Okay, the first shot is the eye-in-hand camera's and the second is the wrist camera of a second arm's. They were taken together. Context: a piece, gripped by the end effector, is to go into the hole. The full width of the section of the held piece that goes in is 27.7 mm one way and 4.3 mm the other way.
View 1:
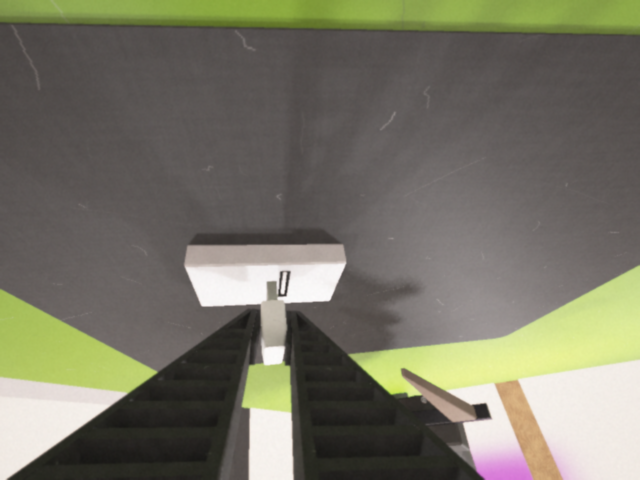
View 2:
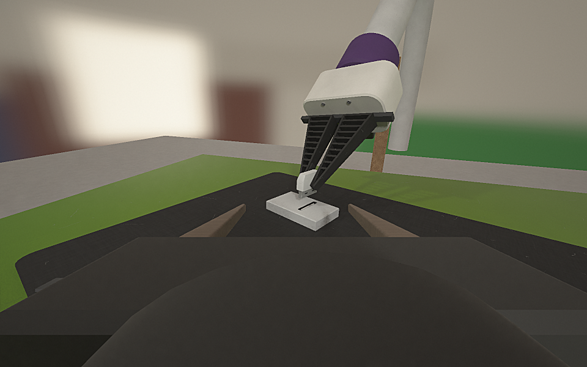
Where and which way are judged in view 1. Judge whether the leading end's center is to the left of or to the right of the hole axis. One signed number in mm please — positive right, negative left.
-6
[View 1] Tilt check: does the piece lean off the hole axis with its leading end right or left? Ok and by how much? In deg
Left, 1°
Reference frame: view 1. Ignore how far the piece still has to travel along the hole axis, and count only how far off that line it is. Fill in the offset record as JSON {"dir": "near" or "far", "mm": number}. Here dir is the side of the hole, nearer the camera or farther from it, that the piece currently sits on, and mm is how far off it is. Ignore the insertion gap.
{"dir": "near", "mm": 8}
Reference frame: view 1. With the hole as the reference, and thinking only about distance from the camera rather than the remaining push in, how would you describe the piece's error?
Closer to the camera than the target
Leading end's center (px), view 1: (270, 295)
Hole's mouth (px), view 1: (283, 285)
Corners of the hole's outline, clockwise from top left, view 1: (279, 270), (291, 270), (287, 297), (277, 297)
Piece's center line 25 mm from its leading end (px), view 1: (273, 352)
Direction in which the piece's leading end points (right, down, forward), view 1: [-0.14, -0.82, 0.56]
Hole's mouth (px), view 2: (307, 205)
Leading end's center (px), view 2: (307, 194)
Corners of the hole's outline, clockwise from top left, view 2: (297, 209), (313, 201), (317, 202), (301, 210)
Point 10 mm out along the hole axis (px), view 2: (308, 197)
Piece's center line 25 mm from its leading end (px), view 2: (309, 173)
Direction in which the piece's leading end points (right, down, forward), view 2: [-0.05, 0.94, 0.34]
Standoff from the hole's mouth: 9 mm
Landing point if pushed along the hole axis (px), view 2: (307, 202)
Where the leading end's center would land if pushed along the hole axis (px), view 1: (270, 277)
